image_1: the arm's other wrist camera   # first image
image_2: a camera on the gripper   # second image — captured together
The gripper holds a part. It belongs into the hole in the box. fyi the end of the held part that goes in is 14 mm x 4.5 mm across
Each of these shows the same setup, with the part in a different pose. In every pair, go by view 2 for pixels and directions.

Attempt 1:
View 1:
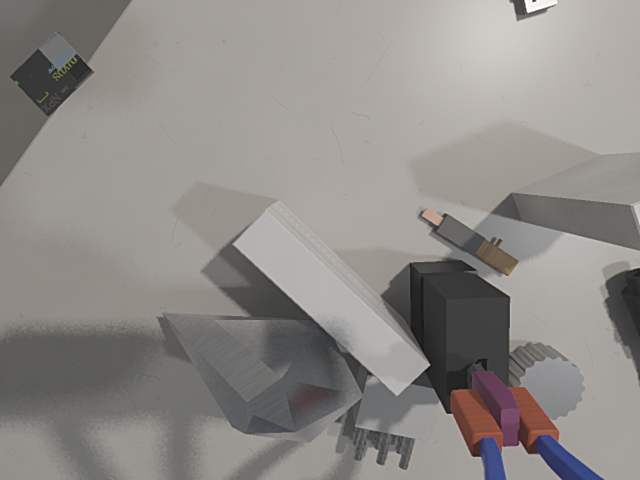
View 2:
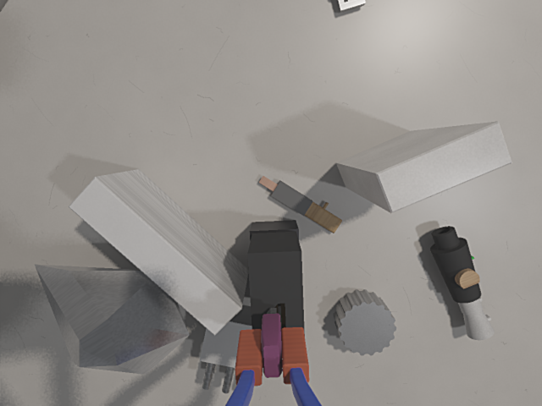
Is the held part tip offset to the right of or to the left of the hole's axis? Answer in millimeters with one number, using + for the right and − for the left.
-4

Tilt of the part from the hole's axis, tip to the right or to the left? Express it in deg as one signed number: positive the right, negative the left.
0.1

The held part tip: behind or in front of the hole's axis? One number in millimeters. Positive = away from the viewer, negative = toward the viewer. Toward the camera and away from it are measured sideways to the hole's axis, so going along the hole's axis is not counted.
1

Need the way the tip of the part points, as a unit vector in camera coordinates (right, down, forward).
[0.00, -0.10, 0.99]

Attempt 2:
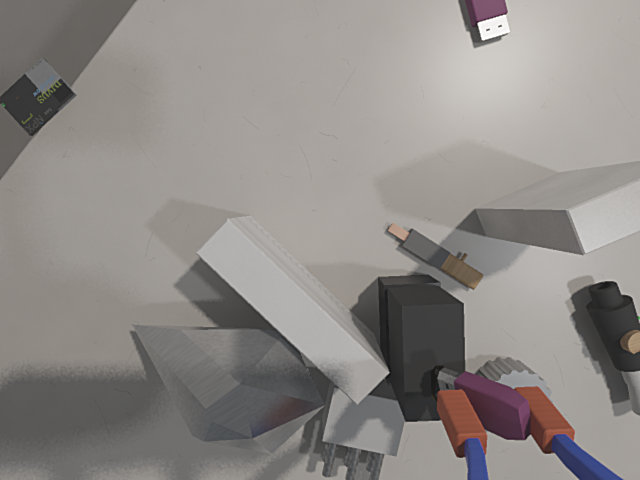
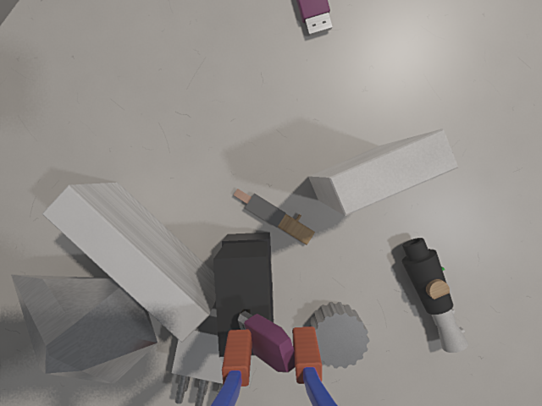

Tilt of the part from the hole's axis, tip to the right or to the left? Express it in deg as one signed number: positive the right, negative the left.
-33.5

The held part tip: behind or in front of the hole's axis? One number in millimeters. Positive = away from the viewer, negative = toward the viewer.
-2

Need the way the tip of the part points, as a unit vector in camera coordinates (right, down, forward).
[-0.57, -0.04, 0.82]

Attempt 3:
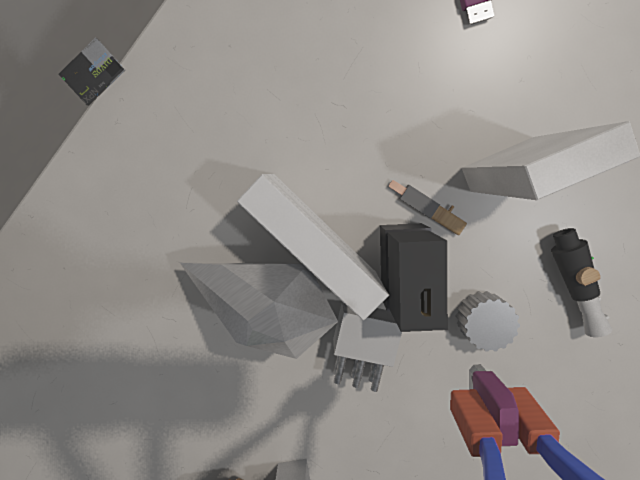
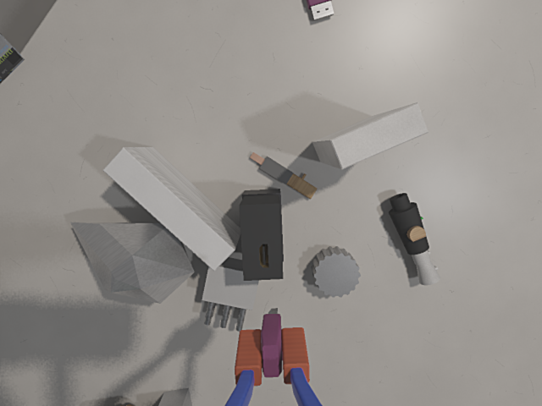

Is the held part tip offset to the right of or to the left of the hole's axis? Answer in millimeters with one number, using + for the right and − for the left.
6

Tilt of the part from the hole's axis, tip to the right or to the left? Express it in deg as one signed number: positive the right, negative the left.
1.8

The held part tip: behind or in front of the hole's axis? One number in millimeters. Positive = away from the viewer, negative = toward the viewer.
13

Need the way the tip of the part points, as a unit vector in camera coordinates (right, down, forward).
[0.02, -0.10, 1.00]

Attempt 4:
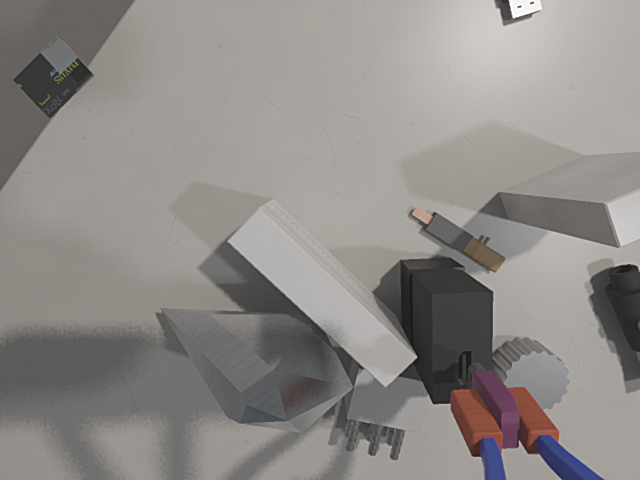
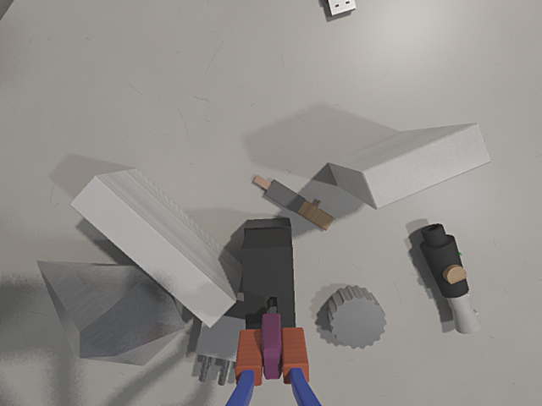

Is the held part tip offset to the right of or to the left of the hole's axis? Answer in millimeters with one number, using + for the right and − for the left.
0

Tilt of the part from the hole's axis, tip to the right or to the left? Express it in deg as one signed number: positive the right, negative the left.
0.0

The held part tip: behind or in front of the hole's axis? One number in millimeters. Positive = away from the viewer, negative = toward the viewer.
0

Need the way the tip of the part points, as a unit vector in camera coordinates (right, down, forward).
[-0.01, -0.15, 0.99]

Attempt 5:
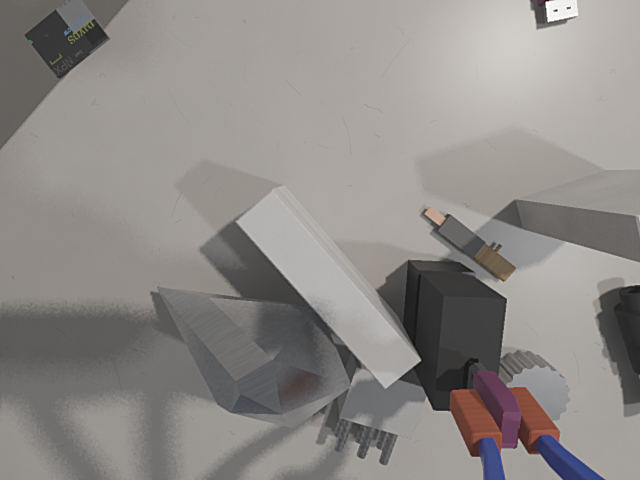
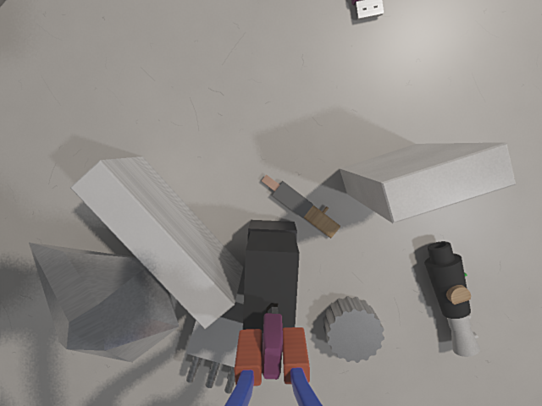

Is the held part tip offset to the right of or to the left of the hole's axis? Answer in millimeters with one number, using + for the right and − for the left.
0

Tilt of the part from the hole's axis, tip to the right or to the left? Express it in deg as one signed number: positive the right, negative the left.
0.0

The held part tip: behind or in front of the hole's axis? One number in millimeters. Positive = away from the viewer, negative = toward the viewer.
0

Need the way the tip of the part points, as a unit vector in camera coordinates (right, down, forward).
[-0.01, -0.15, 0.99]

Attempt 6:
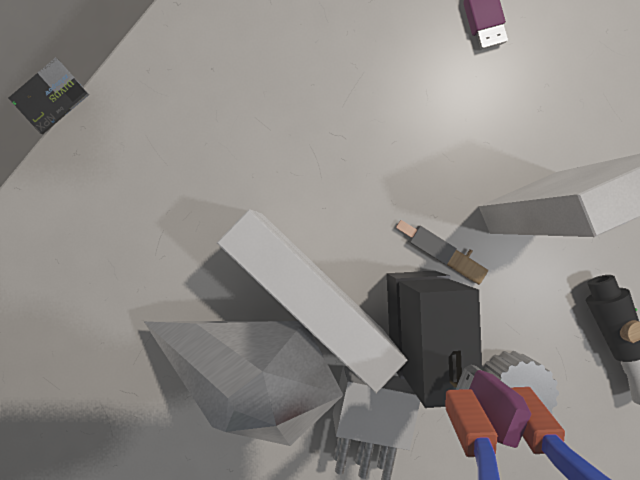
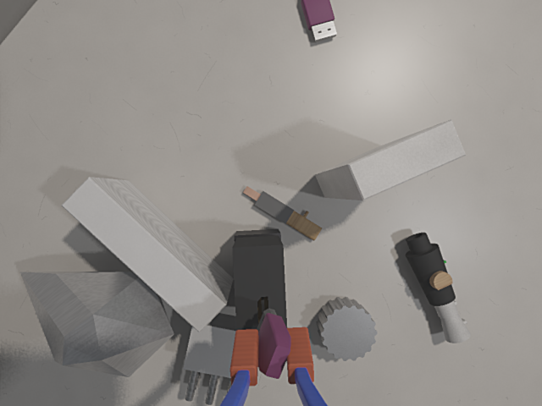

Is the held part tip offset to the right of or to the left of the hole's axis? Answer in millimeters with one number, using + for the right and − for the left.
0

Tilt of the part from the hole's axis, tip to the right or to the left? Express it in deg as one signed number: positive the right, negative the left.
-7.4

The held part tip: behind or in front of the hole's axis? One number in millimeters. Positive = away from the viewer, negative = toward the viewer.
2

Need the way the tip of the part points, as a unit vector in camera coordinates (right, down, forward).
[-0.18, -0.12, 0.98]
